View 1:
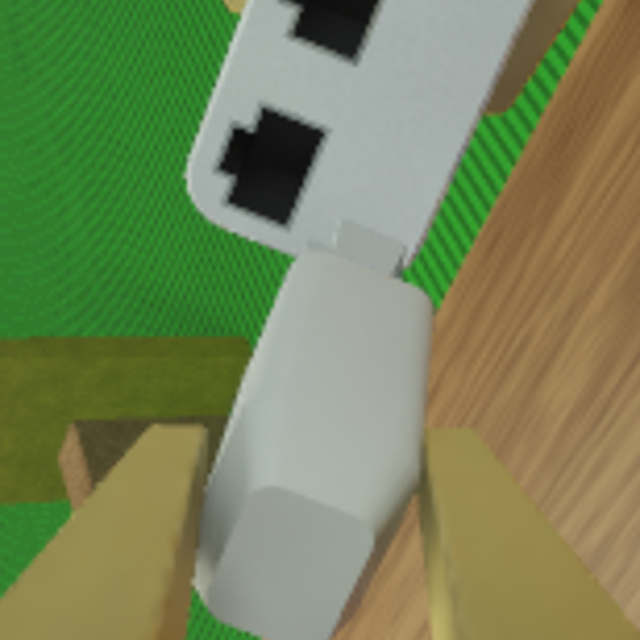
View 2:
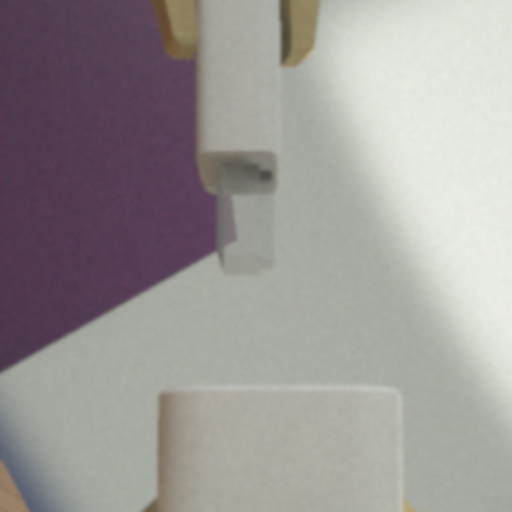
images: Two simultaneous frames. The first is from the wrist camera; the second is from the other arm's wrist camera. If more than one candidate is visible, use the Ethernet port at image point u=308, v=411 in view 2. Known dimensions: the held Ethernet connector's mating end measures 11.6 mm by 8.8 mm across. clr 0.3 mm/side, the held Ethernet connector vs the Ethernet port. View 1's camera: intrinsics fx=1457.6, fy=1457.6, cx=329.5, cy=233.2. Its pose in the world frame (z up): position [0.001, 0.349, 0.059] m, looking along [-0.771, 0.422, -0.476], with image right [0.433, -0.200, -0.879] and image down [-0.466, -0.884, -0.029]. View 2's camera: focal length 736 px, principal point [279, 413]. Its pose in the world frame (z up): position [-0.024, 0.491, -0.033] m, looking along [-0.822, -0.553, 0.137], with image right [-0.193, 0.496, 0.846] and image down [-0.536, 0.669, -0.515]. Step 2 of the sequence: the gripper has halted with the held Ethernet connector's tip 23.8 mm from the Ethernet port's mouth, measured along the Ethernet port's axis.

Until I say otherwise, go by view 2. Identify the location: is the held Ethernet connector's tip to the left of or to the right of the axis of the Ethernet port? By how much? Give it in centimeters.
Left, 1.12 cm
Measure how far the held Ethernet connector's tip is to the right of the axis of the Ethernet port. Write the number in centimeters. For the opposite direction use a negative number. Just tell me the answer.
-1.12
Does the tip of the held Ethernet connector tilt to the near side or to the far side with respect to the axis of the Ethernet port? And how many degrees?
0°
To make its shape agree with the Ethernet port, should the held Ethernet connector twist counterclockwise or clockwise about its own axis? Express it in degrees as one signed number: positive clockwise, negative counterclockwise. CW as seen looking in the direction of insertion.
0
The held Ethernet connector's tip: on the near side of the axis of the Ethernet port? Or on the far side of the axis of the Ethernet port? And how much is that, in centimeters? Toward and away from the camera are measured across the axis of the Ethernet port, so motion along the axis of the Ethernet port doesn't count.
Near side, 0.16 cm
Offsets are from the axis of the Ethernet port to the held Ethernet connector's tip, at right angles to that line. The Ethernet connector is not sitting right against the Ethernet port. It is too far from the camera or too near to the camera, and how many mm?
Too near to the camera, by 1.6 mm.
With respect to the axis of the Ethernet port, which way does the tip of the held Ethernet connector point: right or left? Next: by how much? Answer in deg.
0°
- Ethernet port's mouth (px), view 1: [275, 167]
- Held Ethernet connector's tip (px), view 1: [352, 279]
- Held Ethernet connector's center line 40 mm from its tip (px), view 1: [301, 510]
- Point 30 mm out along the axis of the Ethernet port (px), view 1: [228, 277]
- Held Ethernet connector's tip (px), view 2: [240, 266]
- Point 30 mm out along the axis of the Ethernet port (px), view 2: [308, 232]
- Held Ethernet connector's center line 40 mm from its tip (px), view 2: [239, 31]
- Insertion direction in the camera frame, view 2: [0.00, 1.00, -0.07]
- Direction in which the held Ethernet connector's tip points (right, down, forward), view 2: [0.01, 1.00, -0.07]
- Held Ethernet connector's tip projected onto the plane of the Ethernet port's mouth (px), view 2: [239, 410]
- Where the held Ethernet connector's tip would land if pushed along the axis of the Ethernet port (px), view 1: [372, 192]
